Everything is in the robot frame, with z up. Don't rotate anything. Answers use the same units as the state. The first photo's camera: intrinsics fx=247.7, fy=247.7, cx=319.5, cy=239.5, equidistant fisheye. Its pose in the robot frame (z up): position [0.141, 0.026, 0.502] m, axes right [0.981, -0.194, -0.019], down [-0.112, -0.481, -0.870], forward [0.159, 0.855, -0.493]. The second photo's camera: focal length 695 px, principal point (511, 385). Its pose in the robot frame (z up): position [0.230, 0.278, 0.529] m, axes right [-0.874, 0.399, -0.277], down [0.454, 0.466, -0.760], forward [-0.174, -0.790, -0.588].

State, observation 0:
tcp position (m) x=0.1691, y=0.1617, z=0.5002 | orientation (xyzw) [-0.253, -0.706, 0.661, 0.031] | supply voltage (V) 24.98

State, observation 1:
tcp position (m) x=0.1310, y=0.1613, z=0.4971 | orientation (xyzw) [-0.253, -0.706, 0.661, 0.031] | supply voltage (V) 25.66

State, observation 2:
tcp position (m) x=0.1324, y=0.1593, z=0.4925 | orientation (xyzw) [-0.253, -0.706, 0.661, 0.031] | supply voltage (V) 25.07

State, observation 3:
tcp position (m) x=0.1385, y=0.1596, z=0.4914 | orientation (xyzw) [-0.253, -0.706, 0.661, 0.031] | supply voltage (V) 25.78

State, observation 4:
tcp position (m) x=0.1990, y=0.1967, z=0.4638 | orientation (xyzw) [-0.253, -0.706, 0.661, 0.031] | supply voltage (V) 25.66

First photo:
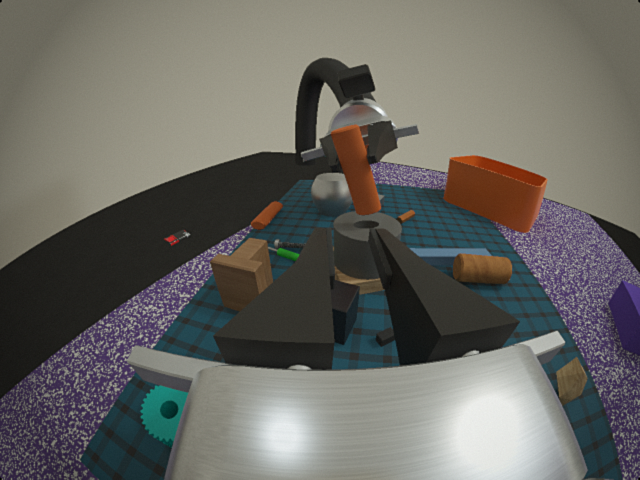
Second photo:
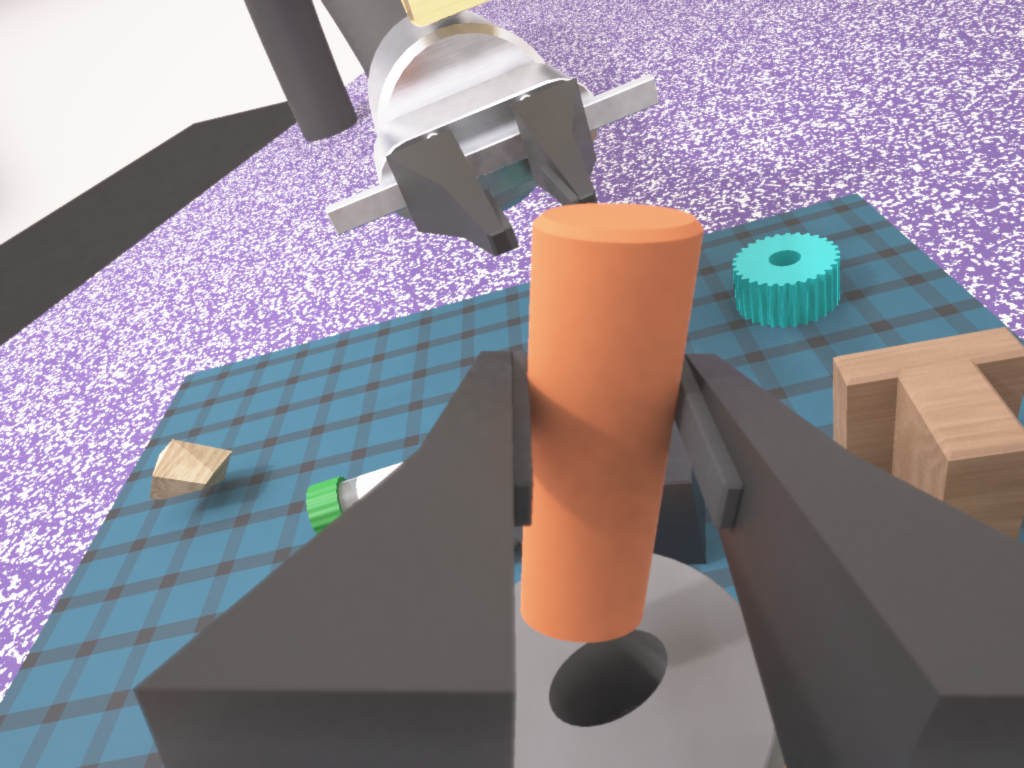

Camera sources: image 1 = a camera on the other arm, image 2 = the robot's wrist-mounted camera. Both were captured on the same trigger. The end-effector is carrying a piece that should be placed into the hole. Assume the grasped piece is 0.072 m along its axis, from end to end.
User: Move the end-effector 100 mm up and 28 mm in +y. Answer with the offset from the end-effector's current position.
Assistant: x=0.0000, y=0.0280, z=0.1000
